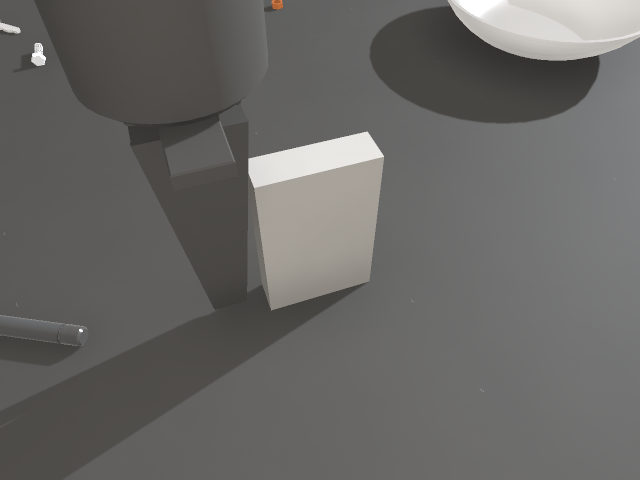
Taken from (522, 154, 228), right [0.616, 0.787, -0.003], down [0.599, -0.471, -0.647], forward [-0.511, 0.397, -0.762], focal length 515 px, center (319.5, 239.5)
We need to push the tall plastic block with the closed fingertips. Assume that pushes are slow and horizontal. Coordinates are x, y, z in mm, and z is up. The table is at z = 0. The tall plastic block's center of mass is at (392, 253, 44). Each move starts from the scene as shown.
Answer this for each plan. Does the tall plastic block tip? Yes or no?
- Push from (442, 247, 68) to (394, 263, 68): Yes
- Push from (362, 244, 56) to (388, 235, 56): Yes
